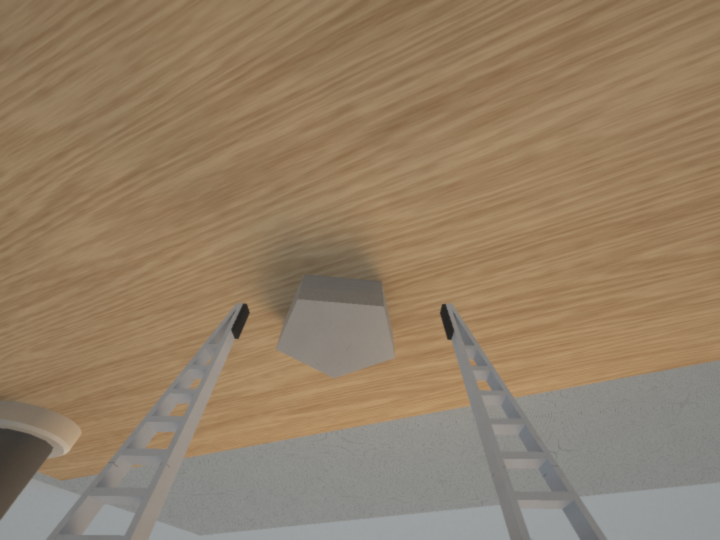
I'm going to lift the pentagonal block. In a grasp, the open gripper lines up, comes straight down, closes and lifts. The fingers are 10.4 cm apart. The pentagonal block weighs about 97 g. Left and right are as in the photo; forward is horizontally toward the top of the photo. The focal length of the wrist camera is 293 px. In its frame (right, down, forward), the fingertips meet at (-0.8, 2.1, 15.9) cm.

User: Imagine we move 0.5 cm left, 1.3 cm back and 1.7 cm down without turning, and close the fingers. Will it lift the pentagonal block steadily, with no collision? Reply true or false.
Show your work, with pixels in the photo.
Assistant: Open fingertips: (254, 302) and (423, 303)
Their height above the table: 2.0 cm
Way in: clear.
The fingers overlap it by 0.4 cm from their tips.
Width at the pads: 5.6 cm
Once gripped, the pads press on it about 20° from head-on.
Weight: about 97 g
Center of mass: (338, 327), 3.1 cm horizontally from the middle of where it's gripped
The pads can hold that.
Answer: true
